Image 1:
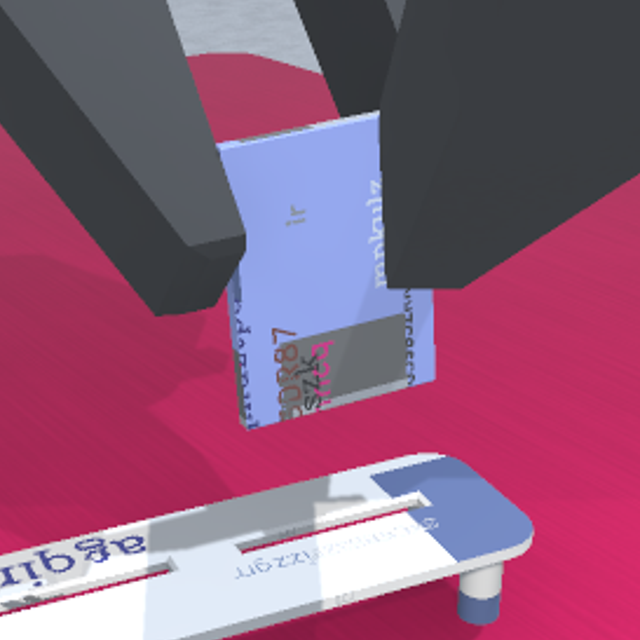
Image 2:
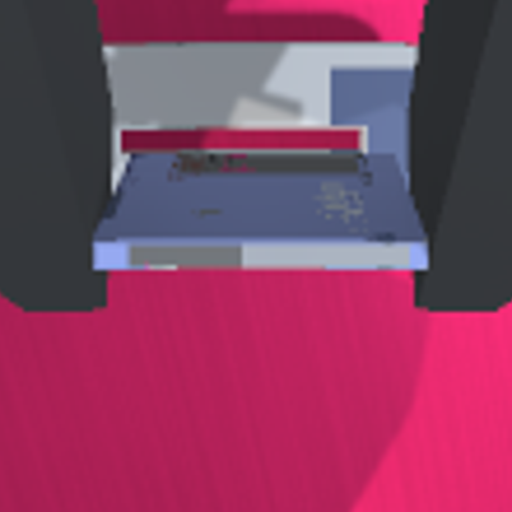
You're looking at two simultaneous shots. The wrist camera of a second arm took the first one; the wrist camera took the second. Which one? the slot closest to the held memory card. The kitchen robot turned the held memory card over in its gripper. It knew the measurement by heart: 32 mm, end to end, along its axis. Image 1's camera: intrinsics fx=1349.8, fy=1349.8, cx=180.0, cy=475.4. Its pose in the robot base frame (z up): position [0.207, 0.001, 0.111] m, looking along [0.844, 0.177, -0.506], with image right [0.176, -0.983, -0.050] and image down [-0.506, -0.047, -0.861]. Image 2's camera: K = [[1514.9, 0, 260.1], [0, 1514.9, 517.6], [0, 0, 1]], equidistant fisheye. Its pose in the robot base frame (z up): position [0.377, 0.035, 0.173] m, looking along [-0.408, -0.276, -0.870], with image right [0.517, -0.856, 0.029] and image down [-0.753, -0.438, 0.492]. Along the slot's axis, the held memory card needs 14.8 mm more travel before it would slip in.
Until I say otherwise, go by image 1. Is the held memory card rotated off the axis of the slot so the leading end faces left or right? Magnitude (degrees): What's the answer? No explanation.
Right, 4°

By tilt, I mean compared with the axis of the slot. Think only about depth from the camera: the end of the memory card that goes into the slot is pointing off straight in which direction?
Toward the camera

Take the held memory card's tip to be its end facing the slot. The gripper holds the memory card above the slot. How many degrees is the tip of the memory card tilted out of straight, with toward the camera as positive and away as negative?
+3°

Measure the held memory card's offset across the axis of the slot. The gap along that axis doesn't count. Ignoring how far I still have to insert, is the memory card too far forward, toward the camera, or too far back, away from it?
It's too far back.

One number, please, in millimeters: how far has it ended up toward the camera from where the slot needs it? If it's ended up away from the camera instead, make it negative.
-2.4 mm

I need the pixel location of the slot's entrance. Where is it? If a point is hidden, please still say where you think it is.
(332, 521)

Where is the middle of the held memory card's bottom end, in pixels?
(339, 402)

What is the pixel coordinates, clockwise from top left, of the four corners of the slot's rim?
(234, 540), (417, 494), (427, 503), (242, 551)

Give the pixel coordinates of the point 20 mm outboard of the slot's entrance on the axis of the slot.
(333, 371)

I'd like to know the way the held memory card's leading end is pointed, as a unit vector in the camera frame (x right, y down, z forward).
[0.11, 0.88, 0.45]

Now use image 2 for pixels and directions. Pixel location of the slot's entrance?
(241, 141)

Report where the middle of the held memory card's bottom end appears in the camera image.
(262, 163)

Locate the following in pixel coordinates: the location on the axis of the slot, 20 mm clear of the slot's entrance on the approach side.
(245, 200)

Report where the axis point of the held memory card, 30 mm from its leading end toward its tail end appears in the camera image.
(259, 247)

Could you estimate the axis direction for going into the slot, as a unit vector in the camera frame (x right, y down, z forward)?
[-0.03, -0.49, 0.87]

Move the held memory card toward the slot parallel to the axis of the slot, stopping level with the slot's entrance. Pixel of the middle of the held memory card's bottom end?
(258, 123)

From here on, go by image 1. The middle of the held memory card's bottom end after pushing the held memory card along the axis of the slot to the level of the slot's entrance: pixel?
(338, 511)
